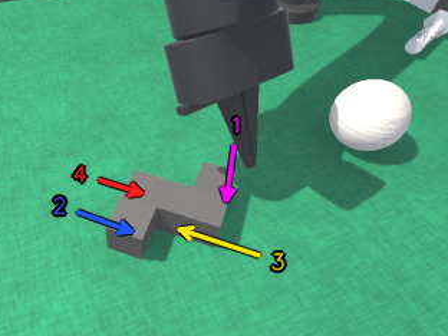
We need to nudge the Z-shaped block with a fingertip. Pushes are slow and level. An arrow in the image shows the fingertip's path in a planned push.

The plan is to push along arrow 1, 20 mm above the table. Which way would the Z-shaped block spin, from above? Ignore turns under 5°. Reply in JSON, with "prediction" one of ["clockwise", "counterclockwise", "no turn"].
{"prediction": "clockwise"}

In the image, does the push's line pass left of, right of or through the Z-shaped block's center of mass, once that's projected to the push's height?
Right of it

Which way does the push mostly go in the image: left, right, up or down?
down

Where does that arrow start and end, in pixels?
From (233, 145) to (226, 200)
